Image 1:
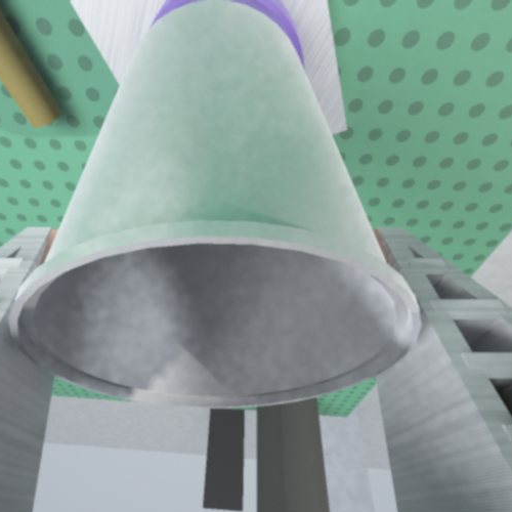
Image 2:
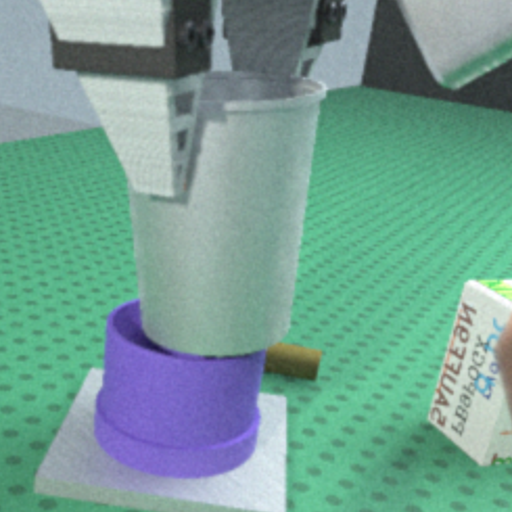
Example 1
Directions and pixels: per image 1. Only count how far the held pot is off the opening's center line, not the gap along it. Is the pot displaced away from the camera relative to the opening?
No

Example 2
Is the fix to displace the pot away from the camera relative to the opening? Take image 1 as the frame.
Yes

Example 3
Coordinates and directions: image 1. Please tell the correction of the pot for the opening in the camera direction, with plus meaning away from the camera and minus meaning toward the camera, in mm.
+10.0 mm

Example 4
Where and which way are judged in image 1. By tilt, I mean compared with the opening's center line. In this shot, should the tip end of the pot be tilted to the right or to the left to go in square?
It should be tilted to the right.

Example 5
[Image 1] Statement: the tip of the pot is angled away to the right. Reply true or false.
false

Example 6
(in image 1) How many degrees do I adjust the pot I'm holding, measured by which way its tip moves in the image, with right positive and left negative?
5°

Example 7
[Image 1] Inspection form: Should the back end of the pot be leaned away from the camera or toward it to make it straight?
The back end should be leaned 4° toward the camera.

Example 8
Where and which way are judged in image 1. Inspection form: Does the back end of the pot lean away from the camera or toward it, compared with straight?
The back end leans 4° away from the camera.
